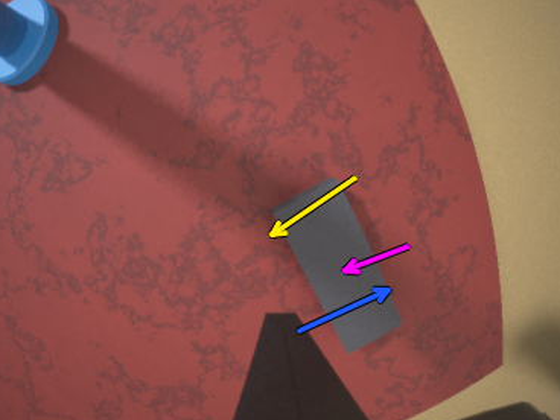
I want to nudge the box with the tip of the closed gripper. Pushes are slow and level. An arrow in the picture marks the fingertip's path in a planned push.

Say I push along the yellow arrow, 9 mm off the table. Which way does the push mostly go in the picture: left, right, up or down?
left

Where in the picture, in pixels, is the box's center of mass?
(340, 269)

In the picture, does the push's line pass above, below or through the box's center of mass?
Above it

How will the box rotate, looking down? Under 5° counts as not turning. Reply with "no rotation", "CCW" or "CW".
CCW
